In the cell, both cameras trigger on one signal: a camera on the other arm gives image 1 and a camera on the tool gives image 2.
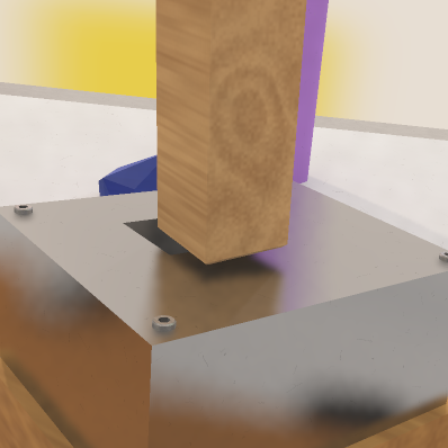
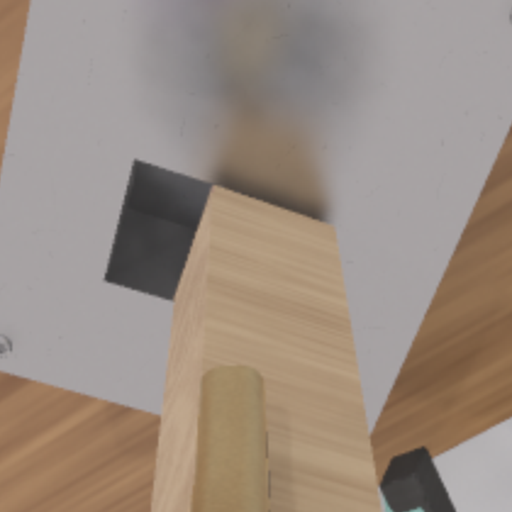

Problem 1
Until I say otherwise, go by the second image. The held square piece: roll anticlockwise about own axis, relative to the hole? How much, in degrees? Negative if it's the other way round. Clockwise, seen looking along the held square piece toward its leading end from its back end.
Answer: -2
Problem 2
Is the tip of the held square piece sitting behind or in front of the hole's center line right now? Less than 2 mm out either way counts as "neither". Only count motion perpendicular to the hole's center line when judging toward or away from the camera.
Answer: neither
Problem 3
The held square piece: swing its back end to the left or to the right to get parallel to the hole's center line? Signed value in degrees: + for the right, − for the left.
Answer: -1
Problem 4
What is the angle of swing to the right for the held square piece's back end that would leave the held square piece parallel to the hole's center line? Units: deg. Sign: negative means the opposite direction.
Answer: -1
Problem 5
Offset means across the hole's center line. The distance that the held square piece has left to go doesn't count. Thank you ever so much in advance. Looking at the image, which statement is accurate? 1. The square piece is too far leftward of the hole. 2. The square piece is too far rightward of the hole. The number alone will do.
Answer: 2
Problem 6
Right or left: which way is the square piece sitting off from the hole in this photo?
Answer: right
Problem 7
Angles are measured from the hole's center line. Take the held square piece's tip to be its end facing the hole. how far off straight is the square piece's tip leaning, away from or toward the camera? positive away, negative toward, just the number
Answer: -4°
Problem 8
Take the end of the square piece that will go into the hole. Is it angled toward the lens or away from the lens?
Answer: Toward the lens
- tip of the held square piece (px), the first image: (222, 239)
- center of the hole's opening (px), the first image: (187, 232)
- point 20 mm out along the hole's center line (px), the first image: (191, 153)
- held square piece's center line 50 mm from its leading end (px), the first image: (229, 17)
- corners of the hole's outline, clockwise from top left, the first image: (122, 223), (201, 212), (252, 241), (170, 255)
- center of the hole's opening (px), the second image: (181, 241)
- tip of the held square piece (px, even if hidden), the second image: (252, 260)
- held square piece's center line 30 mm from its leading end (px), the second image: (254, 347)
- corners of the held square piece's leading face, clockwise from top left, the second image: (216, 189), (327, 227), (285, 324), (181, 291)
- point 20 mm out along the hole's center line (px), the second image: (173, 286)
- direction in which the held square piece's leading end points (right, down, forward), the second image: [0.00, -0.64, 0.77]
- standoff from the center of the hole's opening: 3 mm
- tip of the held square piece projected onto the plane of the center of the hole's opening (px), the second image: (252, 255)
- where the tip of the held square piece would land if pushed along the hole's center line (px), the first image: (221, 249)
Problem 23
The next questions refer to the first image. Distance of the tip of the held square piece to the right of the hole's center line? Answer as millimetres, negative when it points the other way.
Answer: 8
